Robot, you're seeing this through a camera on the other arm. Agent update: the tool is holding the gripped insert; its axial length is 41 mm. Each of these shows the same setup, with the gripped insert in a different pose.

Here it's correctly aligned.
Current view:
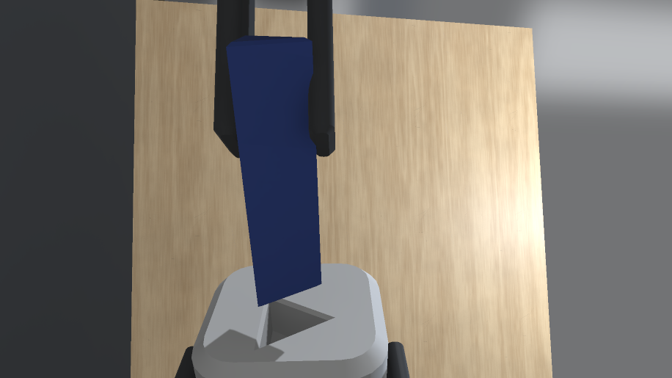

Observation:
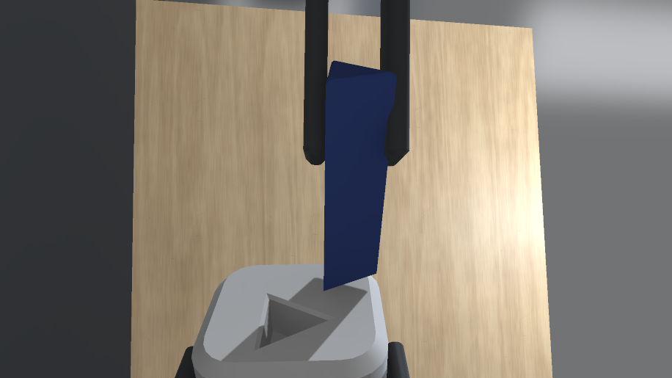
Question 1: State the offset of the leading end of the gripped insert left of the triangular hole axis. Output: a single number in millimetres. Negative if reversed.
-11.5
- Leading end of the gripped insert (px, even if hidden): x=342, y=273
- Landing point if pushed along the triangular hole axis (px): x=342, y=282

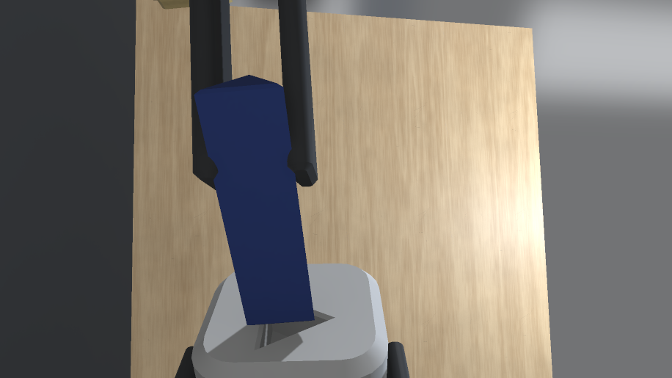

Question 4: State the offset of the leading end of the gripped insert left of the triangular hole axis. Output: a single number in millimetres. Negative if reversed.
0.4
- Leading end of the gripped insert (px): x=282, y=311
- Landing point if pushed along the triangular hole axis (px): x=283, y=318

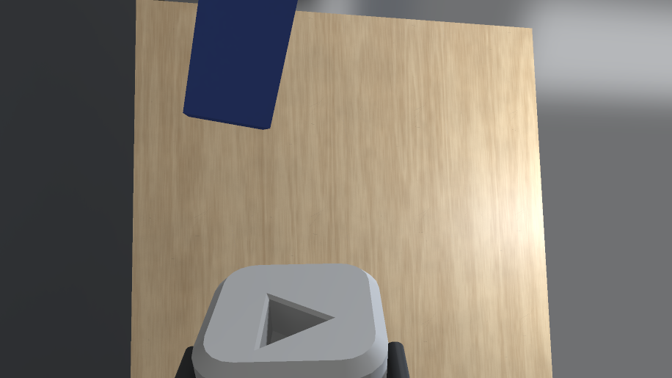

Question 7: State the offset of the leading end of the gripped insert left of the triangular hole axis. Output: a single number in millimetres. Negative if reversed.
6.3
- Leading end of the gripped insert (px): x=223, y=118
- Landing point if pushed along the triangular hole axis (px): x=251, y=321

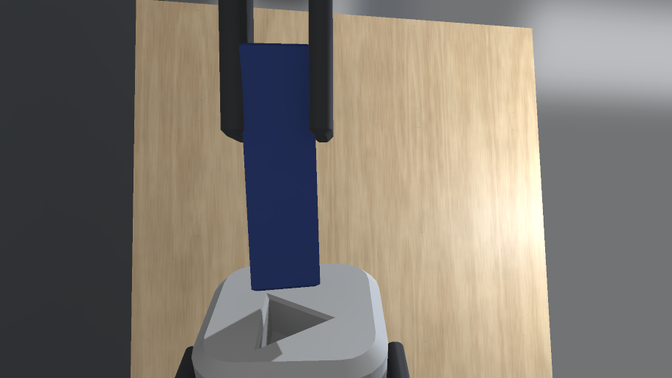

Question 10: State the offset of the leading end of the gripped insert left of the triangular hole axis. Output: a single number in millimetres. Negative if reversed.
-0.4
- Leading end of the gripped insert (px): x=284, y=283
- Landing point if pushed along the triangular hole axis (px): x=287, y=312

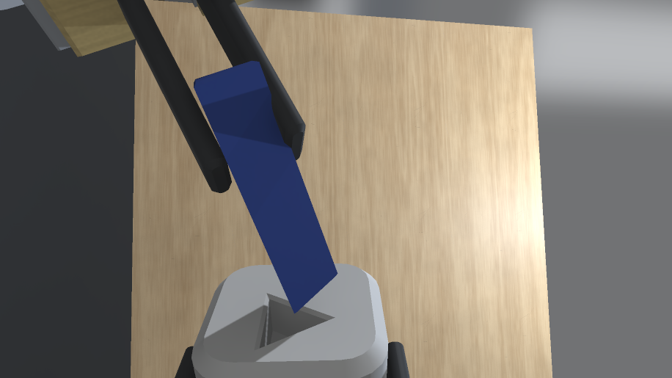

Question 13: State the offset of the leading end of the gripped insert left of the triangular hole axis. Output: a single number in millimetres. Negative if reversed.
-4.1
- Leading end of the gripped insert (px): x=305, y=290
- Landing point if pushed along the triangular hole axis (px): x=306, y=306

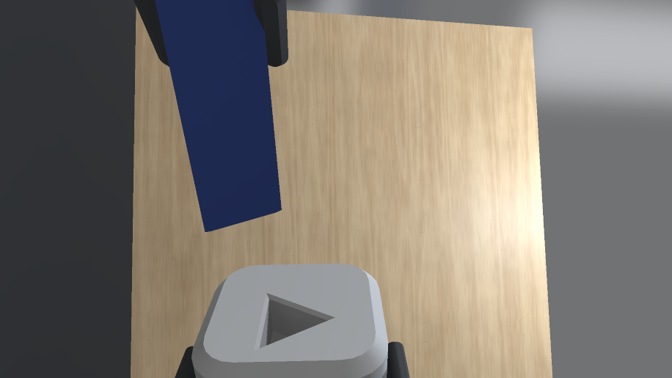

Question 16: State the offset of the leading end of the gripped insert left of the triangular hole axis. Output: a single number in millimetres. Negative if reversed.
6.0
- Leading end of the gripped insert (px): x=237, y=212
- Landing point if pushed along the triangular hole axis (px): x=253, y=327

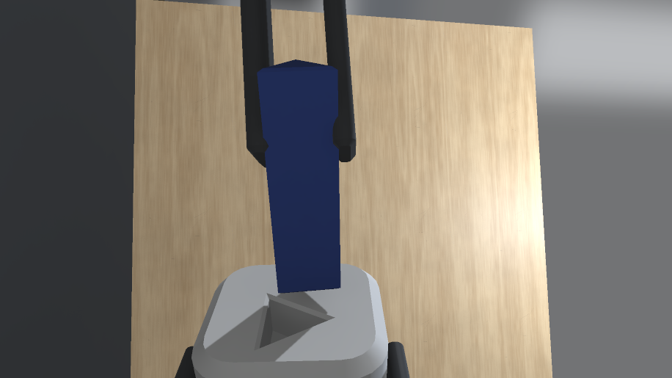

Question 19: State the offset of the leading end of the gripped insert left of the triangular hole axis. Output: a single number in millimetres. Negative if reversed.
-4.9
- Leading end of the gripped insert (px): x=308, y=281
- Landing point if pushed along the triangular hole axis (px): x=309, y=292
